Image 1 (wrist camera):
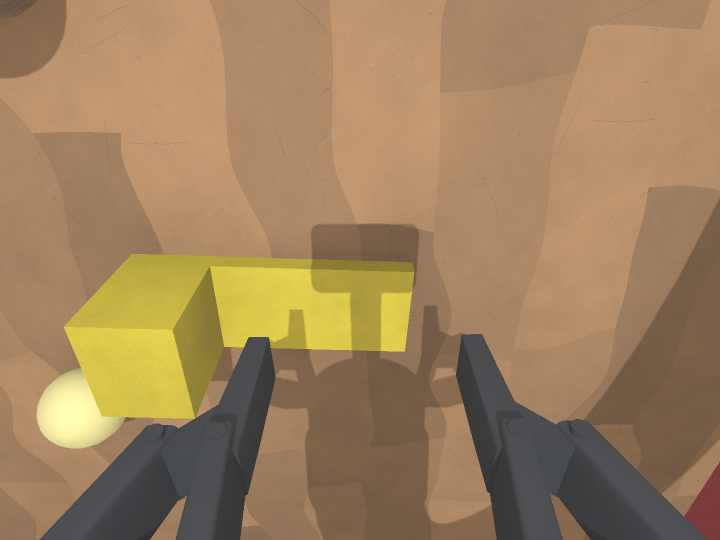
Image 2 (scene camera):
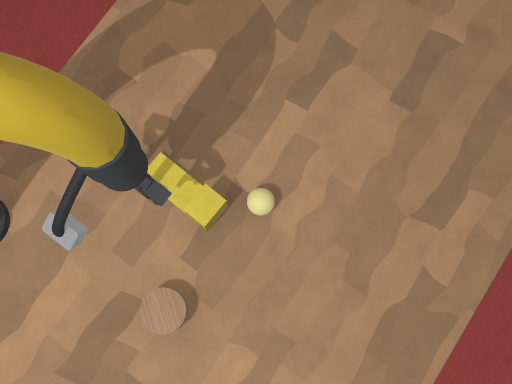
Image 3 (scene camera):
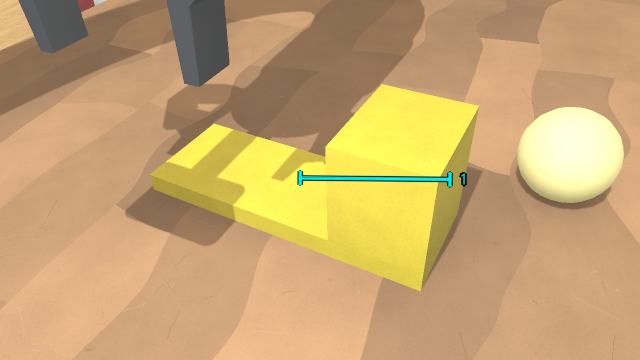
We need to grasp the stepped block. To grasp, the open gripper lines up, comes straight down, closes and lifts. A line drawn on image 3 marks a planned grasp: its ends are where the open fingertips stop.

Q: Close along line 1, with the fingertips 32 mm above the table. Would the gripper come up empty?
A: Yes
